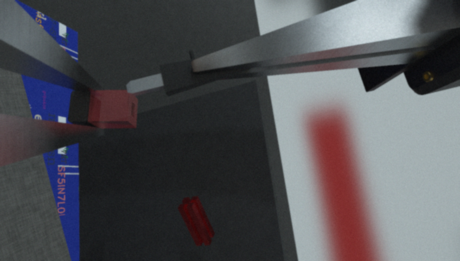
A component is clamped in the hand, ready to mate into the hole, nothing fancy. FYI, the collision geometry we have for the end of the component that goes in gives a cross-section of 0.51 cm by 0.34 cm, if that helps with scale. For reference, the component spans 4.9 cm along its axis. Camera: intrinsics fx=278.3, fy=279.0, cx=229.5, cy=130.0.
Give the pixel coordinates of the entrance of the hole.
(133, 109)
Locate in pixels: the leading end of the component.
(127, 89)
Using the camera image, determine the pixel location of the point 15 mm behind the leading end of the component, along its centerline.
(165, 80)
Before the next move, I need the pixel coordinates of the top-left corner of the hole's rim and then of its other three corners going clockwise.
(131, 101), (134, 104), (134, 117), (131, 114)
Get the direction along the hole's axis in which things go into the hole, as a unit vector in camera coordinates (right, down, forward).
[-1.00, 0.02, -0.03]
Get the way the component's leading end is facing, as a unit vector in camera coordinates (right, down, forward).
[-0.97, 0.24, -0.02]
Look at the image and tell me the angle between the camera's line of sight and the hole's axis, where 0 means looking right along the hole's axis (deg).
72.9
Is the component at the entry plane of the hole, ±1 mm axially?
Yes
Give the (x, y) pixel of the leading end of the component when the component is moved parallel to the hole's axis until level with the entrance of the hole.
(126, 89)
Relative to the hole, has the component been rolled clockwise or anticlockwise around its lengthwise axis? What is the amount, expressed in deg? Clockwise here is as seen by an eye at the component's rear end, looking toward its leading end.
Can't tell exactly from this view: probably between 24.0° clockwise and 12.0° anticlockwise. A closer look or another angle would help.
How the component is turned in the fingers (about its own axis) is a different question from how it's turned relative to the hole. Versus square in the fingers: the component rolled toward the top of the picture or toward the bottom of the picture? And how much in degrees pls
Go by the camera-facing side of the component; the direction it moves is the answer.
Hard to tell from this view: somewhere between 20.0° up and 16.0° down. I'd look again from closer, or from another side.
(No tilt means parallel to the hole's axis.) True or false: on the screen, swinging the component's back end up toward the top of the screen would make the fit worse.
True
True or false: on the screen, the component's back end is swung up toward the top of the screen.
True
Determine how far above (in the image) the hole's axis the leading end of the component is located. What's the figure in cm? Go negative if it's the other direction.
0.80
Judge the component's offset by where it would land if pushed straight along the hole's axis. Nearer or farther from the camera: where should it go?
farther
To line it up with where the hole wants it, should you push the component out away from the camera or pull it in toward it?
Push out
